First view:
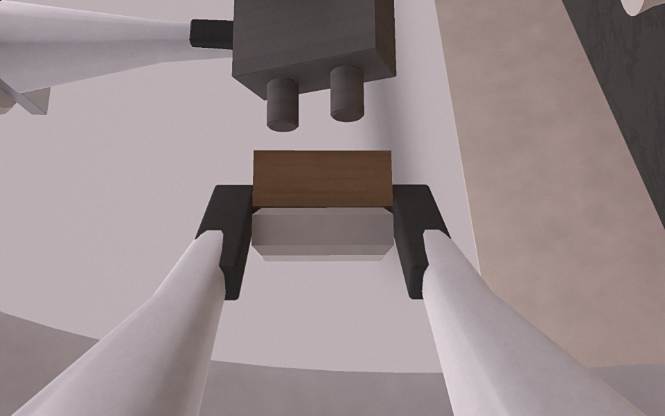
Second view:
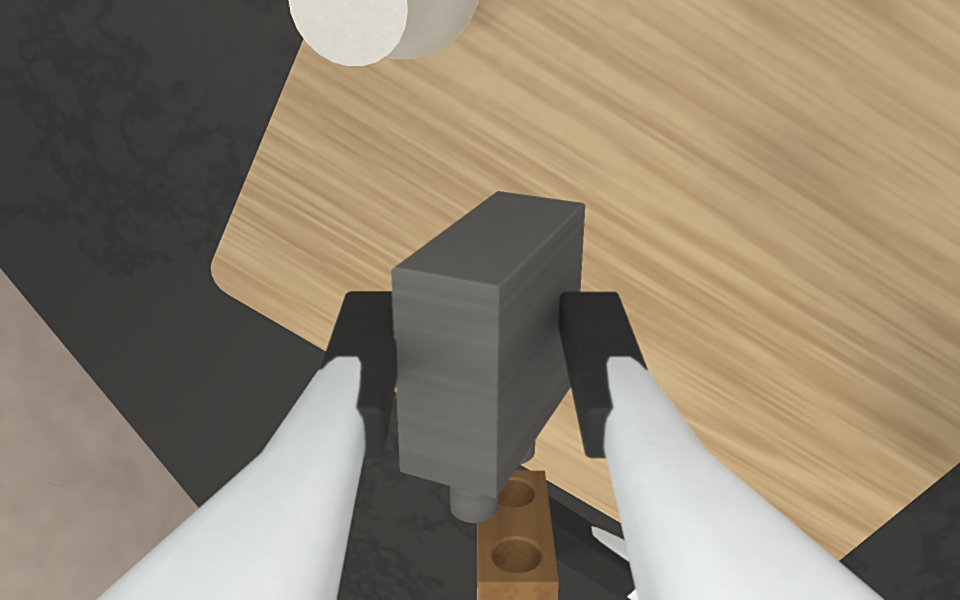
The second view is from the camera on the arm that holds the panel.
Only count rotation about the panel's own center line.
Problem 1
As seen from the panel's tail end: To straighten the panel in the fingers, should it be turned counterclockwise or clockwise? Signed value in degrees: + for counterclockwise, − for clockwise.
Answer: 24
